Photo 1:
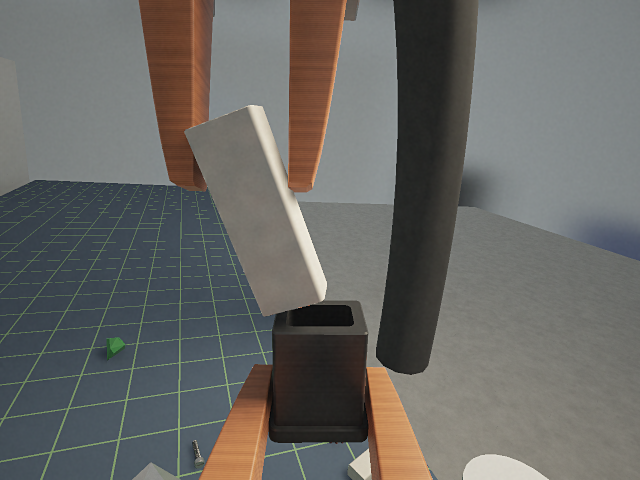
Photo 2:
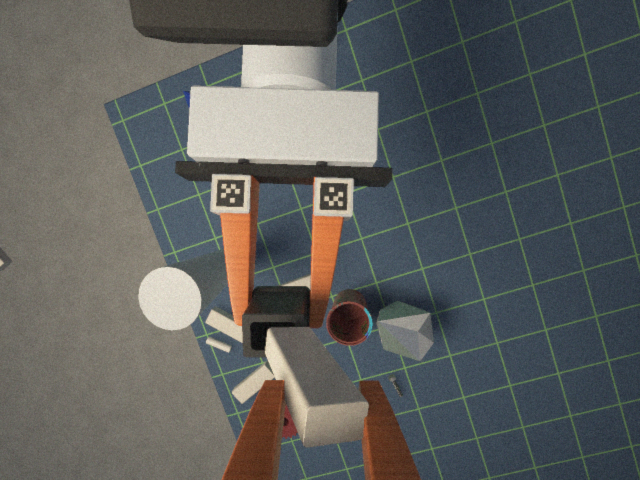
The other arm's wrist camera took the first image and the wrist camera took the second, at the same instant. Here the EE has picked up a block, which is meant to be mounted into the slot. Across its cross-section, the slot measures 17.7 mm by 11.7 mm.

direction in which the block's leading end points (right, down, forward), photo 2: [-0.34, -0.15, 0.93]
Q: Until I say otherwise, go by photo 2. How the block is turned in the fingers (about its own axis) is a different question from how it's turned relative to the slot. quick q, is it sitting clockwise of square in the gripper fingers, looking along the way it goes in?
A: yes
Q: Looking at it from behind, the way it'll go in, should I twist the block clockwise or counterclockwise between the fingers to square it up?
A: counterclockwise
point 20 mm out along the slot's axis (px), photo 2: (264, 361)
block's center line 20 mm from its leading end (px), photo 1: (268, 230)
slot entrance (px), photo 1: (319, 315)
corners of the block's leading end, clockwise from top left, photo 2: (267, 327), (311, 326), (308, 353), (264, 356)
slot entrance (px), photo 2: (273, 336)
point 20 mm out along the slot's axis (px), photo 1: (321, 244)
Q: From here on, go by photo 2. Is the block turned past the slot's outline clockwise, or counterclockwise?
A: clockwise
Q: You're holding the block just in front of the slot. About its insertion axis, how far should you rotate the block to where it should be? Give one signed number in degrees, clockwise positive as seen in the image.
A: -7°
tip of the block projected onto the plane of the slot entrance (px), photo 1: (295, 315)
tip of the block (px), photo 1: (295, 299)
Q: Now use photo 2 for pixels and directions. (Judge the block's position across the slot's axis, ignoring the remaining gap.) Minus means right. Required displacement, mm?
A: 6.2 mm
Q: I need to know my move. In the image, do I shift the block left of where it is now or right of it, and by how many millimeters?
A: Left of it, 6.2 mm
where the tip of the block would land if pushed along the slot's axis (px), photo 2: (289, 335)
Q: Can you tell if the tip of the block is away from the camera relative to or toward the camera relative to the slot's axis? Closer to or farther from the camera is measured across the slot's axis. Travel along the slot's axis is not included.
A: toward
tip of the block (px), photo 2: (288, 341)
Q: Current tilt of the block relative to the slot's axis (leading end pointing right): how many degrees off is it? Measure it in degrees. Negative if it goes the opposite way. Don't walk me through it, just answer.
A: -19
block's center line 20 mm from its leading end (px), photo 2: (303, 367)
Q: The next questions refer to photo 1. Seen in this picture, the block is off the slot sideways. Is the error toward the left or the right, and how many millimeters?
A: Toward the left, 6.4 mm
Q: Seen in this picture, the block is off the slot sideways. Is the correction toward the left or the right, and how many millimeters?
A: Toward the right, 6.4 mm
